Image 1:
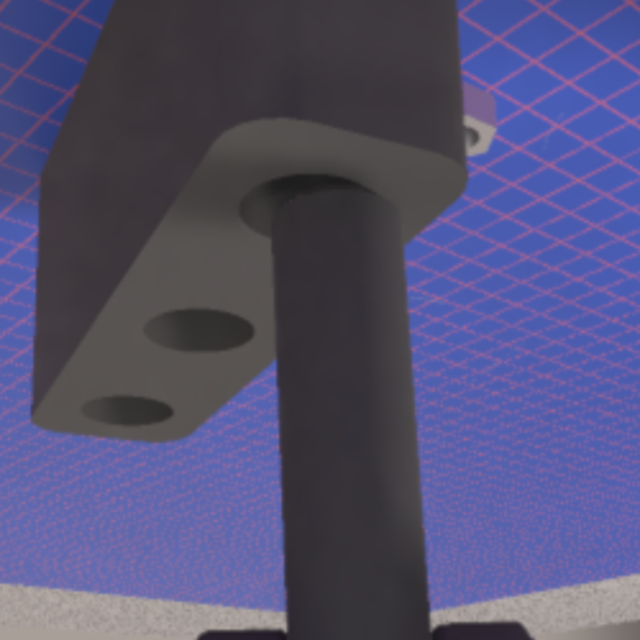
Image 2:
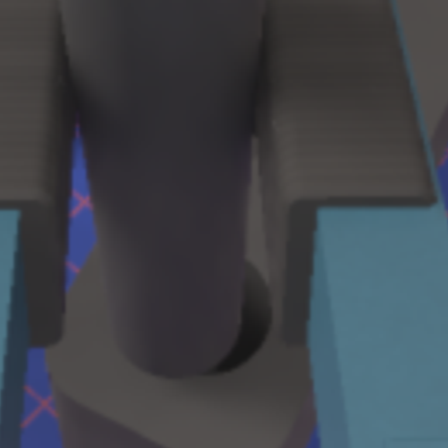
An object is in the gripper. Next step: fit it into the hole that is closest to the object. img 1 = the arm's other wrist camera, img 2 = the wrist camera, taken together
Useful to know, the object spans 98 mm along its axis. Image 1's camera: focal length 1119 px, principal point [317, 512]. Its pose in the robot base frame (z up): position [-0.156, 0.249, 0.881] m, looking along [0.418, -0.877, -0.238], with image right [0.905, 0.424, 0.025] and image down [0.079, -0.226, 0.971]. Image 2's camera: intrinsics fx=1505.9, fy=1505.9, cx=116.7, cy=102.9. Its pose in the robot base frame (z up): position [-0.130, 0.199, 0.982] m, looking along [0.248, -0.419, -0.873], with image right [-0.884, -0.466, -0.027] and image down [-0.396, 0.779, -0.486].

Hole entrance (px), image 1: [308, 210]
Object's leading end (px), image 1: [335, 210]
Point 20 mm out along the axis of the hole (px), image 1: [312, 367]
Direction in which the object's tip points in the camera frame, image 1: [-0.05, -0.97, 0.25]
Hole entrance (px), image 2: [201, 308]
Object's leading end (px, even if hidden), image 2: [174, 320]
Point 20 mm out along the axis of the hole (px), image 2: [206, 239]
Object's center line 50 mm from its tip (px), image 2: [166, 123]
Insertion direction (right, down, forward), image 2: [0.03, 0.49, 0.87]
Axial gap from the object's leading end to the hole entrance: 1.2 mm
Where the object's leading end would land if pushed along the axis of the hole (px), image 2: [174, 323]
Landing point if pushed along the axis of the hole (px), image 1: [335, 201]

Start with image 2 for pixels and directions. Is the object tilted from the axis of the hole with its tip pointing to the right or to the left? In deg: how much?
Right, 1.1 deg

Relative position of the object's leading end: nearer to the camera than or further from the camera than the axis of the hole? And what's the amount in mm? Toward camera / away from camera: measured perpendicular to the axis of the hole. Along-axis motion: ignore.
Nearer, 2.1 mm

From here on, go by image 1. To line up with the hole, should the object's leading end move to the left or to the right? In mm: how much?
Left, 3.2 mm

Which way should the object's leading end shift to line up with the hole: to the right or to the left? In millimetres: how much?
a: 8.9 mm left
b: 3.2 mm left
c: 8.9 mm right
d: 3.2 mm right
b
